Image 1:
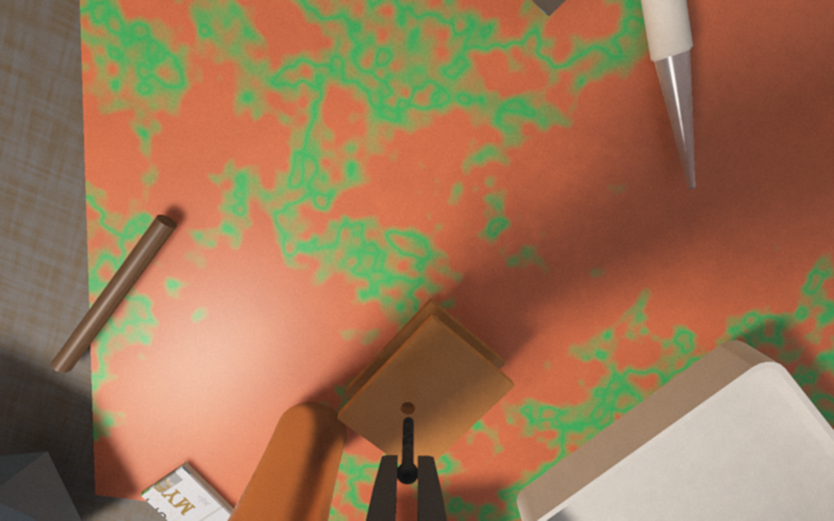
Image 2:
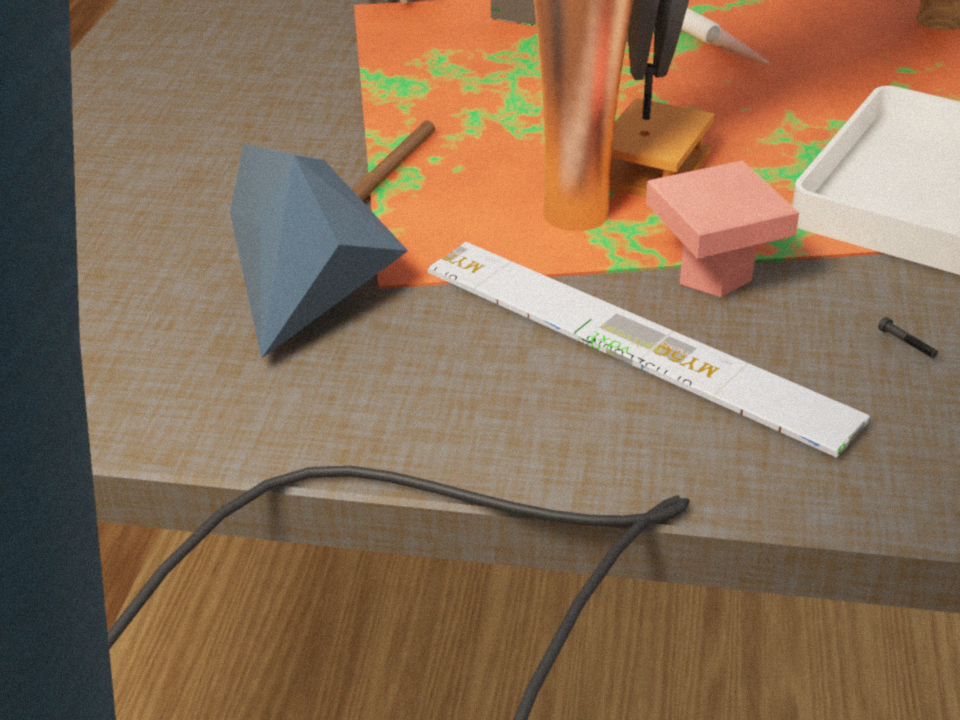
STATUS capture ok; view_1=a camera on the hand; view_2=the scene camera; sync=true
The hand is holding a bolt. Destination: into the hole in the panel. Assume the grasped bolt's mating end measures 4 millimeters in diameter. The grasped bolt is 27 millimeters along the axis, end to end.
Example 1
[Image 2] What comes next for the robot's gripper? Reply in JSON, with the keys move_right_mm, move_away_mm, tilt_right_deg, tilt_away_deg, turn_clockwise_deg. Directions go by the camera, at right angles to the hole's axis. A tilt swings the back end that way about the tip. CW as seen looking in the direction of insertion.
{"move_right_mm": -0.3, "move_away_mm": -0.1, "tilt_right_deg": 0, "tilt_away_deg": 0, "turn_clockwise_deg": 0}
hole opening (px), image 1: (407, 408)
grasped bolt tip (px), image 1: (408, 421)
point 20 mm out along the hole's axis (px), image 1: (407, 443)
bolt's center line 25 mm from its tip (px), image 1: (407, 472)
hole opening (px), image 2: (644, 133)
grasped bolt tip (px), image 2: (646, 118)
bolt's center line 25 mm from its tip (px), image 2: (649, 69)
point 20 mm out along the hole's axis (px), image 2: (647, 95)
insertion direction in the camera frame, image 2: [0.01, 0.79, 0.61]
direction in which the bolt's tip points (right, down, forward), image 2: [0.01, 0.79, 0.61]
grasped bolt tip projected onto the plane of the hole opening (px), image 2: (645, 133)
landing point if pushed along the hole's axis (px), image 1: (408, 408)
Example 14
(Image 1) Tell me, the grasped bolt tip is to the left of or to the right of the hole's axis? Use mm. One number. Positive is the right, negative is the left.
0.3
